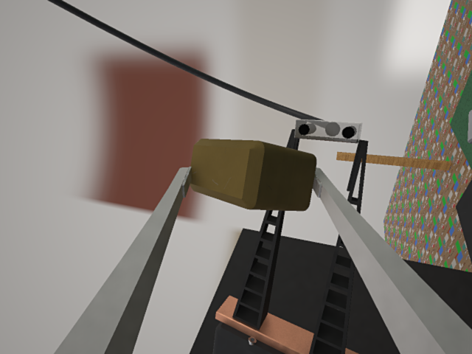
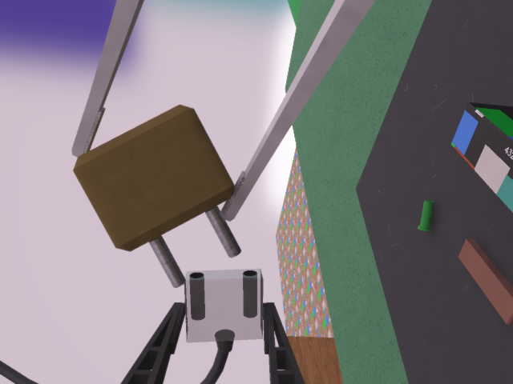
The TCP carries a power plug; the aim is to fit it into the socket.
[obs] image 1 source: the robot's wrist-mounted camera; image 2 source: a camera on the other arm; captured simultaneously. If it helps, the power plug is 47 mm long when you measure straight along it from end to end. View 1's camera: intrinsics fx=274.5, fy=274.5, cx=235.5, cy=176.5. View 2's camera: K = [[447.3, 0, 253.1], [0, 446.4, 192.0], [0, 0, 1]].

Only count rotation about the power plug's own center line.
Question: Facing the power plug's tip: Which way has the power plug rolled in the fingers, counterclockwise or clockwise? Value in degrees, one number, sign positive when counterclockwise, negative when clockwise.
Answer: +14
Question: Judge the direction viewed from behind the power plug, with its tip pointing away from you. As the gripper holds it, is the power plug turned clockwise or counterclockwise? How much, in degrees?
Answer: 14° clockwise
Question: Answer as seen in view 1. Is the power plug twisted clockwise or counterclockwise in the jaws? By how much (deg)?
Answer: 14° clockwise
